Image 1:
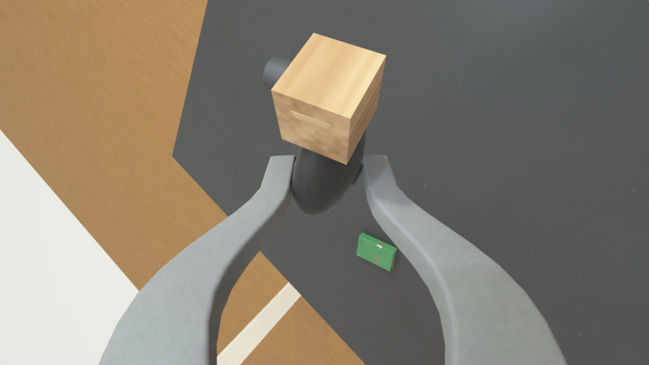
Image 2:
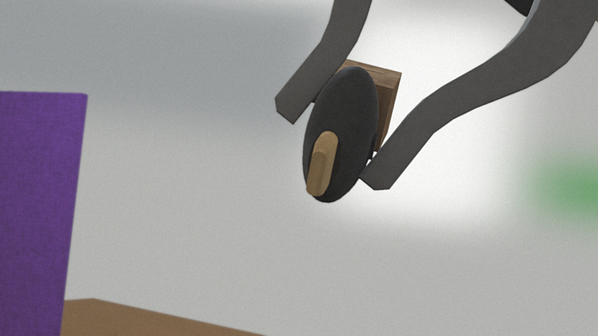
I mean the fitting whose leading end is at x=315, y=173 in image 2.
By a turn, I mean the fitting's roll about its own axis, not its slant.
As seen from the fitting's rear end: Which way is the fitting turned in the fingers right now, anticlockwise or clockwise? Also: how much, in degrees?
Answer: 26° clockwise
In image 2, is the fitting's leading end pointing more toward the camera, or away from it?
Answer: toward
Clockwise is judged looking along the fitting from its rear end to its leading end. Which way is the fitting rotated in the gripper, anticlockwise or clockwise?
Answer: clockwise
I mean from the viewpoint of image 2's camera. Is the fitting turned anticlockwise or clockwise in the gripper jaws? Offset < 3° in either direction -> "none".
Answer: anticlockwise
